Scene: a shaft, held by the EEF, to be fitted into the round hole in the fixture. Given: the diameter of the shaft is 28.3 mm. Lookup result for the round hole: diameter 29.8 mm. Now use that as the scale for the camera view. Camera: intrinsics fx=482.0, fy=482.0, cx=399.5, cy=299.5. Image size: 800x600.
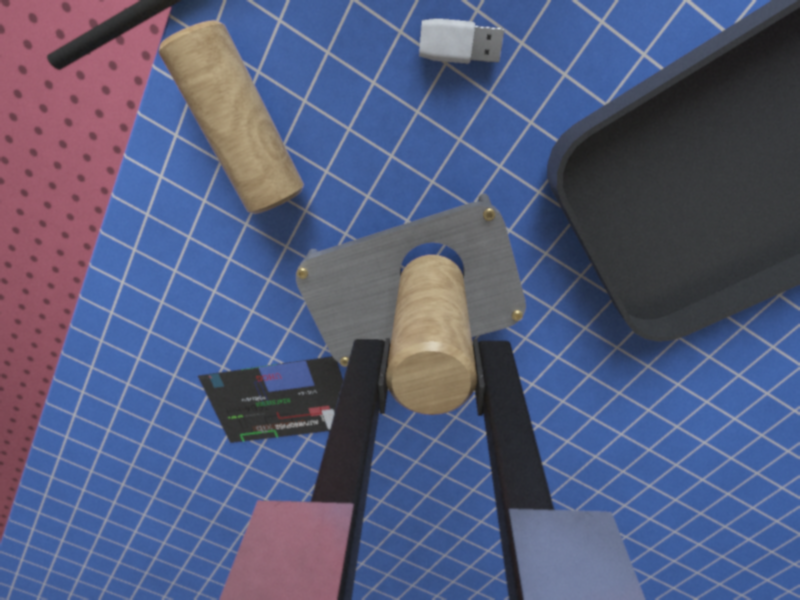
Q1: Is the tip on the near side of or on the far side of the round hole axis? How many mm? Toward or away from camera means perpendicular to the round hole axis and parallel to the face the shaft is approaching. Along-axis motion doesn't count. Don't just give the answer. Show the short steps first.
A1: Tip at (431,282), round hole at (432,272)
Gap along the axis ≈ 9.9 mm
Pushed straight in, it lands at (431,273)
Its miss has a component of 0.7 px to the far side
Scale that way ≈ 1.98 px/mm
Offset = 0.7 / 1.98 = 0.4 mm
=> Far side, 0.4 mm
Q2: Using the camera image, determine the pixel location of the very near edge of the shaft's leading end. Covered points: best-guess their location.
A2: (431,257)
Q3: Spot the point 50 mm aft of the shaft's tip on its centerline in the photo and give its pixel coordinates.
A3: (431,344)
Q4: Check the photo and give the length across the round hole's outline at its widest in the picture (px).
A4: 64 px
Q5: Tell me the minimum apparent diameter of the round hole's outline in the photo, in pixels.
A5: 58 px
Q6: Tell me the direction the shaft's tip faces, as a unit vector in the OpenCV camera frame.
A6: [0.06, -0.46, 0.88]
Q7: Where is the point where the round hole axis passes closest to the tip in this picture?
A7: (432,282)
